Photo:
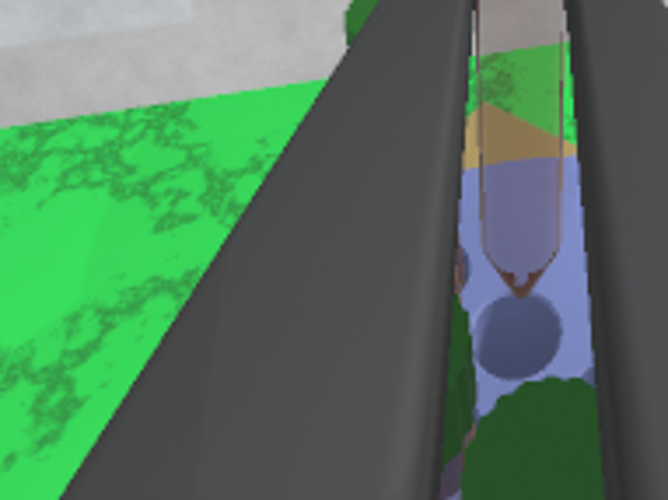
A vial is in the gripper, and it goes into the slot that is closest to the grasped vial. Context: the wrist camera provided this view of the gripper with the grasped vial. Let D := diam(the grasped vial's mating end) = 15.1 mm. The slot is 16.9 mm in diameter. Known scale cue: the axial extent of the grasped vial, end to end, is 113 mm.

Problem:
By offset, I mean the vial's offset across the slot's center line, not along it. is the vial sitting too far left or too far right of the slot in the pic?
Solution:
too far right

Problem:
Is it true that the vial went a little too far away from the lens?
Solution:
Yes

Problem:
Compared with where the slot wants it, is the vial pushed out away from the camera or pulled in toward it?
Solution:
Pushed out

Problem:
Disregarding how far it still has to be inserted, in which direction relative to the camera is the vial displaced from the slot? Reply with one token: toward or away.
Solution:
away

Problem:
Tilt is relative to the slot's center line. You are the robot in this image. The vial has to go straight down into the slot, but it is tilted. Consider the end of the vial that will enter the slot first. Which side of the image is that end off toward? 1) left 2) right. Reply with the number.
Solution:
1

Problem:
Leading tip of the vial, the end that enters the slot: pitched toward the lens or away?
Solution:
Away
